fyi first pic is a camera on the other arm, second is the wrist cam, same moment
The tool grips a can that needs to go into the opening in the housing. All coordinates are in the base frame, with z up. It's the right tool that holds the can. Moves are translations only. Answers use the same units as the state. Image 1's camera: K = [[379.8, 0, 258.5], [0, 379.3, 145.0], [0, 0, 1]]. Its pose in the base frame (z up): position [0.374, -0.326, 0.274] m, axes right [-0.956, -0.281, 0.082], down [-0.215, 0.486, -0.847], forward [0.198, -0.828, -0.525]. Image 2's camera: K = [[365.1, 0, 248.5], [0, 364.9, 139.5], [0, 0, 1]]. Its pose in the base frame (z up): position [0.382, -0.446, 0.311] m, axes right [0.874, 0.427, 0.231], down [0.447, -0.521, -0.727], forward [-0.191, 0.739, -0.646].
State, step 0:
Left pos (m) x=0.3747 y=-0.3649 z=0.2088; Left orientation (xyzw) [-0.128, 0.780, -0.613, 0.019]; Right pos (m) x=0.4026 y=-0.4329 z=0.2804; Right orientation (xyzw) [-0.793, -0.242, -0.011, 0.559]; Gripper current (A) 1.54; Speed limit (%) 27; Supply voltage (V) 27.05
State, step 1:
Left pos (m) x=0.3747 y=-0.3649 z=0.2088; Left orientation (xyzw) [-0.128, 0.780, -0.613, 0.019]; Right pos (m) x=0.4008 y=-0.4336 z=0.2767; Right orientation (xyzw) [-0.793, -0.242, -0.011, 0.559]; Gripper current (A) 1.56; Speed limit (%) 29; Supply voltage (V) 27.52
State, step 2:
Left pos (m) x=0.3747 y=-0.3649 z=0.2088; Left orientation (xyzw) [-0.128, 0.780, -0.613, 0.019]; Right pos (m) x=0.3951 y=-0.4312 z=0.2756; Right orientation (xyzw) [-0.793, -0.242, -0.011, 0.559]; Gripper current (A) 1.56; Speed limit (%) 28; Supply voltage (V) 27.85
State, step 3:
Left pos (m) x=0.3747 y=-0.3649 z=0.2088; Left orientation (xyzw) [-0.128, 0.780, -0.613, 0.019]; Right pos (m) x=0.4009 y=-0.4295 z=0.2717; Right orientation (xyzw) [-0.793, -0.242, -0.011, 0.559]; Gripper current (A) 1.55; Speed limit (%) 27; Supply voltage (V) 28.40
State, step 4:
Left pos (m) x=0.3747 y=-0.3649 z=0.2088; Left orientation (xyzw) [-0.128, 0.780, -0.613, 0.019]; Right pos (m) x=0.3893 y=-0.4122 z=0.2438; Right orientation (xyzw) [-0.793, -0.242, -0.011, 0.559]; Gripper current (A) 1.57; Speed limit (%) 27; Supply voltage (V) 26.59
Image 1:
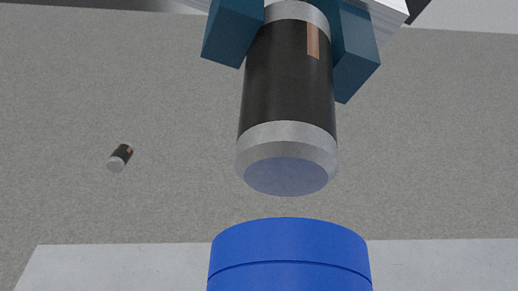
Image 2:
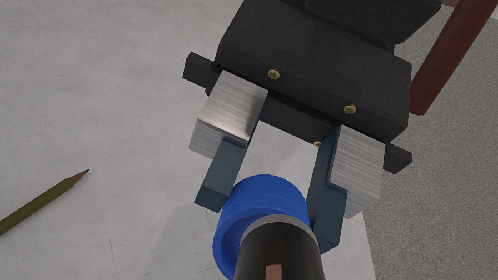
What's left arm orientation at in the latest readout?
[-0.128, 0.780, -0.613, 0.019]
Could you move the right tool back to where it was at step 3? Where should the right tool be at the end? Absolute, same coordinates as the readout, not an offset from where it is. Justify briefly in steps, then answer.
Now at x=0.3893 y=-0.4122 z=0.2438
Move by x=0.0116 y=-0.0173 z=0.0279
x: 0.3893 + 0.0116 = 0.4009
y: -0.4122 - 0.0173 = -0.4295
z: 0.2438 + 0.0279 = 0.2717
So: x=0.4009 y=-0.4295 z=0.2717
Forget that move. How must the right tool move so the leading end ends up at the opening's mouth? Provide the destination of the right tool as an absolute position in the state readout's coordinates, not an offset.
x=0.3859 y=-0.4071 z=0.2305
